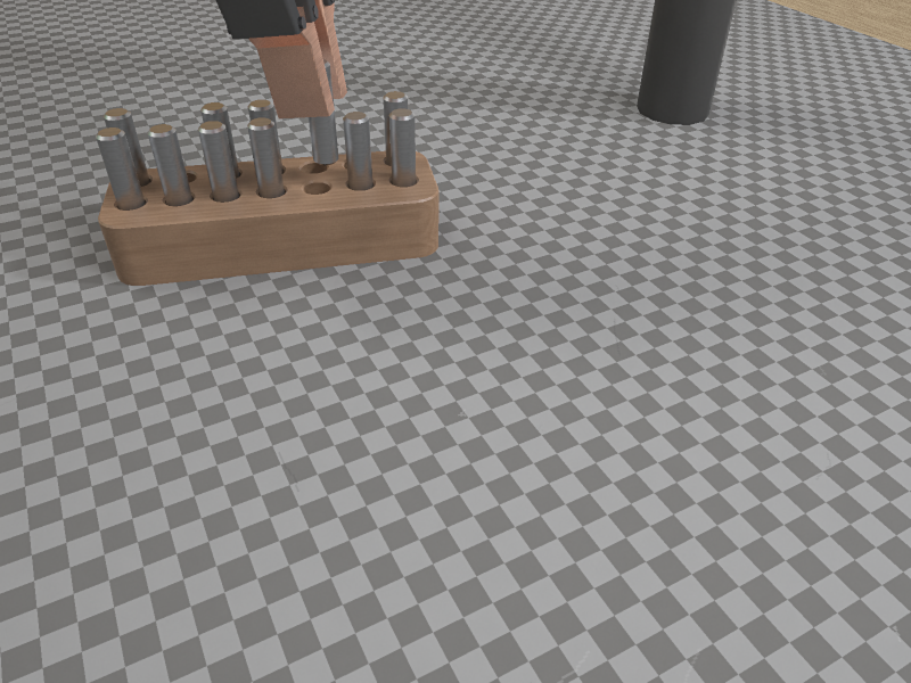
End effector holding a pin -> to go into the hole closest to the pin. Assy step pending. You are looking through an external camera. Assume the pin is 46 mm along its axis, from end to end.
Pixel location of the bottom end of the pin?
[326, 160]
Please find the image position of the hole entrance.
[316, 187]
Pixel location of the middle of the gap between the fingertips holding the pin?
[313, 105]
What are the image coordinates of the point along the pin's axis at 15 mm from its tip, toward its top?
[323, 130]
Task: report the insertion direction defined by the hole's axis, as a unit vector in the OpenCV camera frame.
[-0.02, 0.76, 0.65]
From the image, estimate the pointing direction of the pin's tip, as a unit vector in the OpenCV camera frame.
[-0.02, 0.76, 0.65]
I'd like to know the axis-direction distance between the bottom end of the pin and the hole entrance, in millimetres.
14 mm
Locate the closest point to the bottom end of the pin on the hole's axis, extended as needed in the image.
[313, 159]
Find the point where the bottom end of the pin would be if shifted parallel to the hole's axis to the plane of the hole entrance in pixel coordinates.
[329, 188]
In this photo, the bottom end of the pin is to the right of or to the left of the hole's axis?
Right
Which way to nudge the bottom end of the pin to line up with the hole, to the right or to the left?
Left
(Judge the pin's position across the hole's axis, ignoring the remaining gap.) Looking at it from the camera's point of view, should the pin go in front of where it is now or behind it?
behind
